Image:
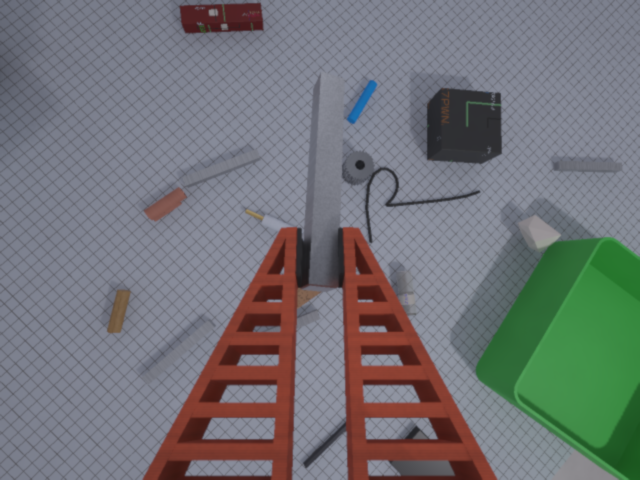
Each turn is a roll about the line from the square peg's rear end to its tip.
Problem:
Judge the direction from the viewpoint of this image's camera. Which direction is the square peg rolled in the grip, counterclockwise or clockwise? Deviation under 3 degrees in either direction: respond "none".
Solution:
clockwise
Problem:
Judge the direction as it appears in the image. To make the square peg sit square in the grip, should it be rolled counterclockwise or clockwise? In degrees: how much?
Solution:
19.2 degrees counterclockwise
